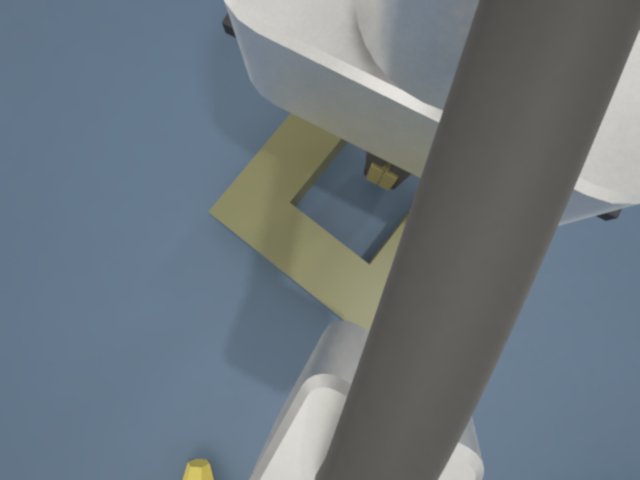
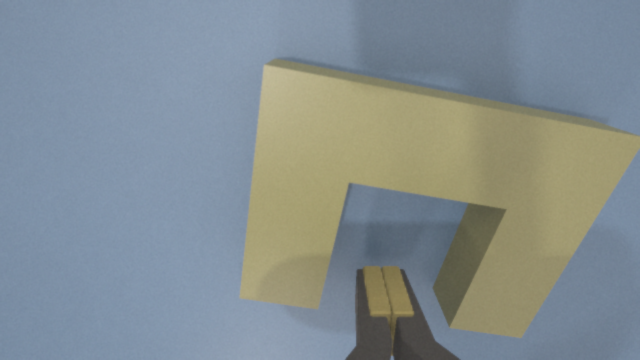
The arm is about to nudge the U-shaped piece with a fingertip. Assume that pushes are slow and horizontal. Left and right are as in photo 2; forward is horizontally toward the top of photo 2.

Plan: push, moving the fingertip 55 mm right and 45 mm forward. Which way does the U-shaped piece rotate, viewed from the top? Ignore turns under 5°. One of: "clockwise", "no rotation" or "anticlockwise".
anticlockwise

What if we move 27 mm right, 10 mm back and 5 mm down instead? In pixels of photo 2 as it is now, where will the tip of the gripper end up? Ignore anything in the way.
[444, 297]
